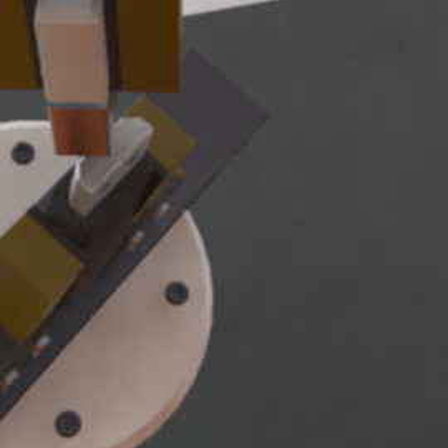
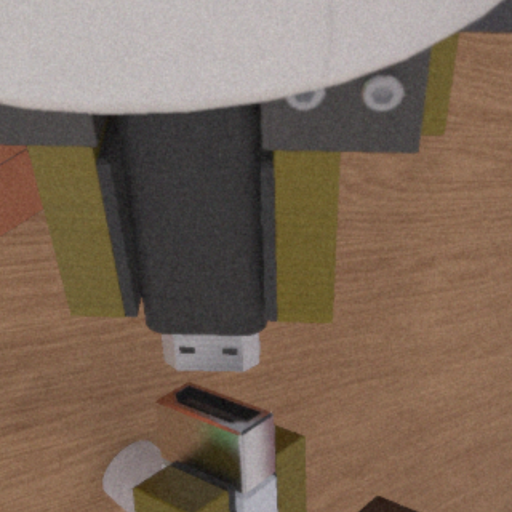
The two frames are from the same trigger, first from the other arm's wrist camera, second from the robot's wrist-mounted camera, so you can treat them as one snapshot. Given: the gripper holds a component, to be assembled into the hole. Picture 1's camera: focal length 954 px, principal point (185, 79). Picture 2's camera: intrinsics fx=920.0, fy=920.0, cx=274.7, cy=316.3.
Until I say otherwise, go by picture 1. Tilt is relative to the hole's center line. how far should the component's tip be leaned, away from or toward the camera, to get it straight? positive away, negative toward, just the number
+13°
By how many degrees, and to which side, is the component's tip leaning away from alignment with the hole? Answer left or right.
11 degrees, right
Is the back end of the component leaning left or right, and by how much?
Left, 11°
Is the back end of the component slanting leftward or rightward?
It slants leftward.
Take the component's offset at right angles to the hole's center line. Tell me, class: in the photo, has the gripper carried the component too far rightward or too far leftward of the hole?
It has carried it too far rightward.
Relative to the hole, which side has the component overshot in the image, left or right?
Right
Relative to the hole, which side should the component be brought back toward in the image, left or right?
Left
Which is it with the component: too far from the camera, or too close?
Too close to the camera, 3.2 mm.
